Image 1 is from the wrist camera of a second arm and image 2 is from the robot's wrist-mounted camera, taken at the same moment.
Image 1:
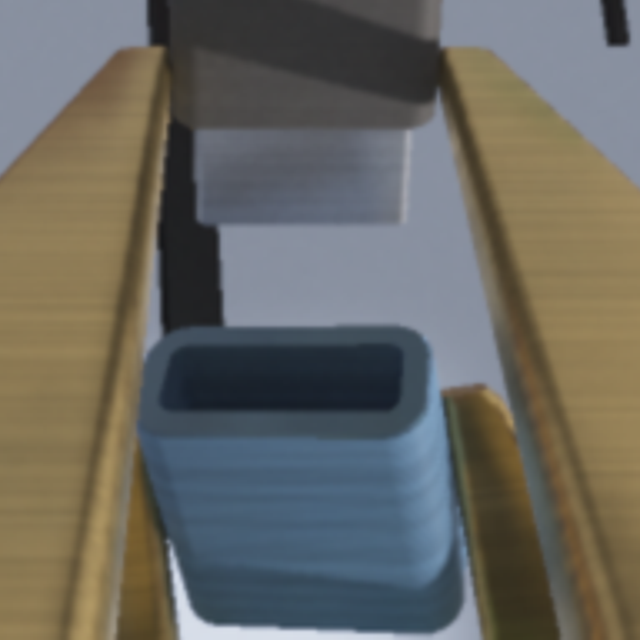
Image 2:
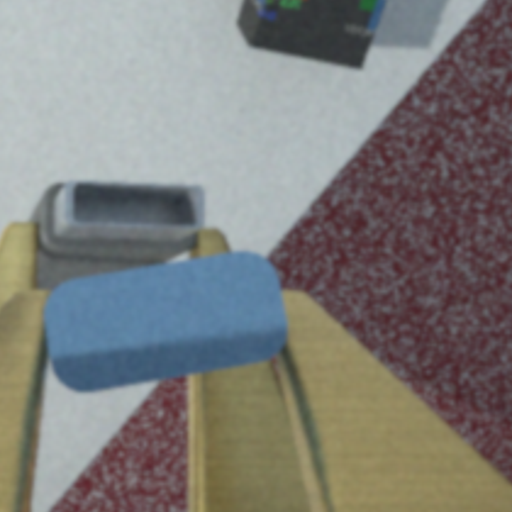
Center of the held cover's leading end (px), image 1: [280, 377]
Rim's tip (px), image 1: [300, 202]
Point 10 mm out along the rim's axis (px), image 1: [299, 287]
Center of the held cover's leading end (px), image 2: [158, 332]
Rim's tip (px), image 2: [135, 204]
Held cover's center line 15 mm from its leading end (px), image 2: [163, 325]
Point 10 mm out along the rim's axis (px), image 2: [151, 190]
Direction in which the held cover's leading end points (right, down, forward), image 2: [-0.02, 0.24, 0.97]
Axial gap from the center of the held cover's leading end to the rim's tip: 4.0 mm
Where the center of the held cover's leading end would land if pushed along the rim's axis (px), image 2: [151, 334]
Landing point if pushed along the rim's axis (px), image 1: [281, 340]
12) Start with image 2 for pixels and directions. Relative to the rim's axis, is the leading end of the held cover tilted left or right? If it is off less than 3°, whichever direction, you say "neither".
Right
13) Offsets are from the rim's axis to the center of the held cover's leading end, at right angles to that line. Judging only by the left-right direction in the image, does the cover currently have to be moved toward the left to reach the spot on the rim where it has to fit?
Yes
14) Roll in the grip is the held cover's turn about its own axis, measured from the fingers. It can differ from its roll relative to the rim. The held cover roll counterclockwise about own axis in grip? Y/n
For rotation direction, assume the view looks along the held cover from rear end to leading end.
Yes
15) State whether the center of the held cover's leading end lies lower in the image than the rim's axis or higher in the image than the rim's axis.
Lower
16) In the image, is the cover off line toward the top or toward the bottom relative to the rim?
Toward the bottom
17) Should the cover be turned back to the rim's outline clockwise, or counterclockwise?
clockwise
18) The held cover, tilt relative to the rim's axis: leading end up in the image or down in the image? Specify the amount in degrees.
0°
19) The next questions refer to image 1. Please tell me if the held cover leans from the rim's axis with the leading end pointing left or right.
Left
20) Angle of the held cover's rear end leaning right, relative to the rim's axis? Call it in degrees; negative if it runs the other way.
10
